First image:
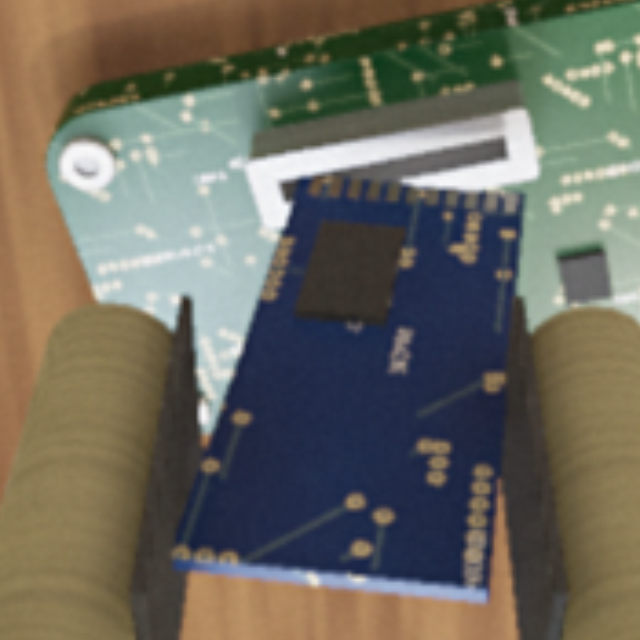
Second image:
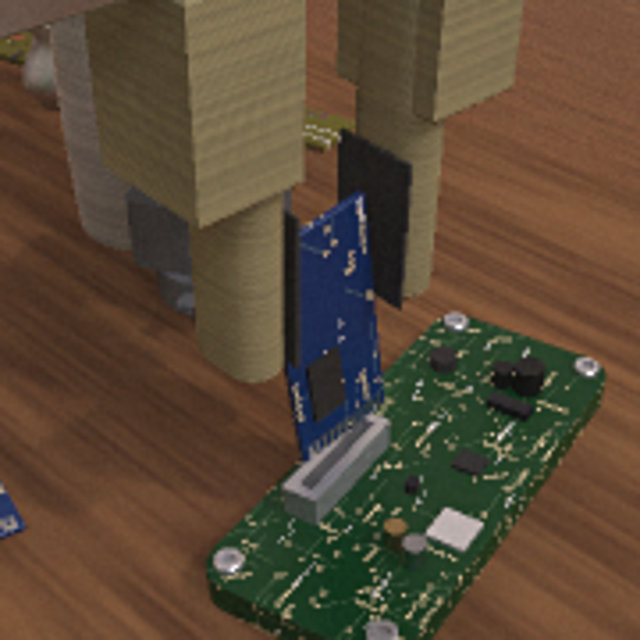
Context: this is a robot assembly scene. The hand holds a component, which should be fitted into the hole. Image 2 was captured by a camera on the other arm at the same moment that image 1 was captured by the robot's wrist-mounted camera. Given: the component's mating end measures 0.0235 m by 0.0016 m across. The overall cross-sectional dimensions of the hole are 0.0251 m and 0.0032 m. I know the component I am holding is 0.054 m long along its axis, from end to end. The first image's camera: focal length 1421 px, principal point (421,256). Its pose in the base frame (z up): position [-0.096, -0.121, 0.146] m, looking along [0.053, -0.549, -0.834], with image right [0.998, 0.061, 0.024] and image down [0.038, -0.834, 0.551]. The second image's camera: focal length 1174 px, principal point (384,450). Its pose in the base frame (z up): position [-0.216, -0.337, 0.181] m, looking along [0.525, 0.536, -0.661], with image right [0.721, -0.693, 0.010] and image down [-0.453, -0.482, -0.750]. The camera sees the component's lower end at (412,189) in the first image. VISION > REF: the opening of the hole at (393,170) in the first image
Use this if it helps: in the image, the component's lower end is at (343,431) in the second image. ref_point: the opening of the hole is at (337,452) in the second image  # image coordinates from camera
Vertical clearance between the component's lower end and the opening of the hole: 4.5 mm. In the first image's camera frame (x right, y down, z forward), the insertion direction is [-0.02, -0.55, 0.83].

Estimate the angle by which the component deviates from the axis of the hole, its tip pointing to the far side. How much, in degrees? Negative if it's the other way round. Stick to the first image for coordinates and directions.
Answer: -1
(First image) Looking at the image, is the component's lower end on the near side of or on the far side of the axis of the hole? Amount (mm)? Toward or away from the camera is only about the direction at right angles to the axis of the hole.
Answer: 0 mm
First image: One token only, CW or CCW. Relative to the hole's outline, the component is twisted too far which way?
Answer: CW
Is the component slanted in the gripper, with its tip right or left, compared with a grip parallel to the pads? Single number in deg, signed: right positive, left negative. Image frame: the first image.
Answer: 8
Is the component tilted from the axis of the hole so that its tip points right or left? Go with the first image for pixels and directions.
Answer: right
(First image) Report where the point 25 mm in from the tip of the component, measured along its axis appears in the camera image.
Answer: (381,335)
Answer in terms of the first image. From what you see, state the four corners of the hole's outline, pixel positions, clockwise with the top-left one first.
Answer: (275,180), (506,134), (511,160), (283,205)
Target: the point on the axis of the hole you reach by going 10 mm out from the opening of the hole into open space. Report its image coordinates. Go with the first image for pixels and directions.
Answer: (393,220)
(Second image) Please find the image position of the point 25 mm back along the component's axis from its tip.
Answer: (331,343)
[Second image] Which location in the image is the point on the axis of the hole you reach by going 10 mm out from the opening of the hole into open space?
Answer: (337,416)
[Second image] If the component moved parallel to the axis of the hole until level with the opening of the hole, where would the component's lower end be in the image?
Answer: (343,447)
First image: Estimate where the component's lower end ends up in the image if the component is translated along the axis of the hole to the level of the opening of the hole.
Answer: (411,167)
